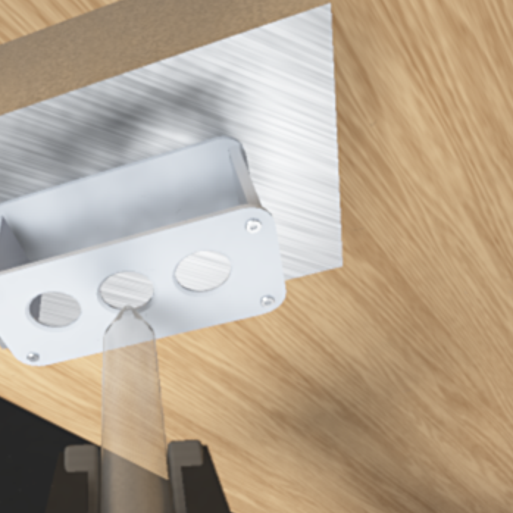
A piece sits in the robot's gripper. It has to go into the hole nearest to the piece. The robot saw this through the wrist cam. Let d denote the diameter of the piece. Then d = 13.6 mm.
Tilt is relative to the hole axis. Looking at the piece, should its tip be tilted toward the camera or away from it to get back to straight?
toward
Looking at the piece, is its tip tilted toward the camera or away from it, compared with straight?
away
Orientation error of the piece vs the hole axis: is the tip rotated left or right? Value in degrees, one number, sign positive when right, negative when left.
+1
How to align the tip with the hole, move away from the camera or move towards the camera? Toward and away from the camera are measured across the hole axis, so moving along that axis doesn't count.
towards
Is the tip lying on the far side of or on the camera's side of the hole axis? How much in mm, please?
far side, 3.6 mm
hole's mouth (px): [127, 294]
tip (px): [127, 309]
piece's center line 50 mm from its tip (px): [134, 461]
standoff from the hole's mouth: 2.6 mm
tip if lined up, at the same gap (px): [127, 300]
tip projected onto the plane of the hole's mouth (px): [127, 303]
